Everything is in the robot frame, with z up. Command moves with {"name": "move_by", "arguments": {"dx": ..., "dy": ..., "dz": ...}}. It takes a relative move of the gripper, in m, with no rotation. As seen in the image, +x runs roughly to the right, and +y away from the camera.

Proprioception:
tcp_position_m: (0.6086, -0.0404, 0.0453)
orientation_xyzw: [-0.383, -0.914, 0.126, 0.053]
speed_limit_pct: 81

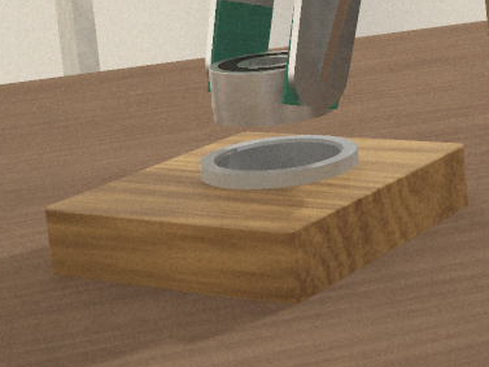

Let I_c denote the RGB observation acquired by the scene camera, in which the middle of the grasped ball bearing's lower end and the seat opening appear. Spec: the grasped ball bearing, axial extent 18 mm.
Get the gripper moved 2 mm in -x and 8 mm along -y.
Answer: {"name": "move_by", "arguments": {"dx": -0.0020, "dy": -0.0080, "dz": 0.0000}}
